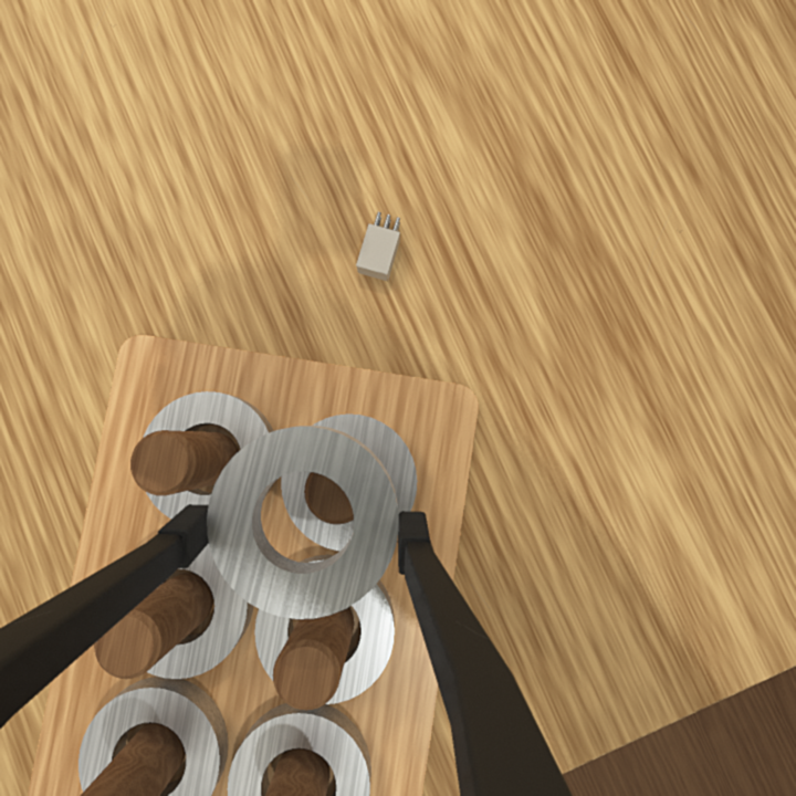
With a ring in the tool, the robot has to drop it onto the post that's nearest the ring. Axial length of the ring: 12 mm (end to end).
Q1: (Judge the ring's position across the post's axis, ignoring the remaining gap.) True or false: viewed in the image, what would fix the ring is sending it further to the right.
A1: True
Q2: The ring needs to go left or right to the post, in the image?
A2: Right
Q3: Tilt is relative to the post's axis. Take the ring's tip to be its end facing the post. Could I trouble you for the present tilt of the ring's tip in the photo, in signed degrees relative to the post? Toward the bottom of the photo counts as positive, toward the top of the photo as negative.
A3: -3°
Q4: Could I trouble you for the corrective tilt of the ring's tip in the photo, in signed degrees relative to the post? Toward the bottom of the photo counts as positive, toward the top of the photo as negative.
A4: +3°
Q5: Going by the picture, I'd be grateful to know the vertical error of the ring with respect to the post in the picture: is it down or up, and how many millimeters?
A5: Down, 7 mm
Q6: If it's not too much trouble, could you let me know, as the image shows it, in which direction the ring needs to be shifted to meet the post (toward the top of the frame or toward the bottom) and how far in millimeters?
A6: Toward the top of the frame, 7 mm
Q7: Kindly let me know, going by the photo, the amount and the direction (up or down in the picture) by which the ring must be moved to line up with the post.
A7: Up, 7 mm
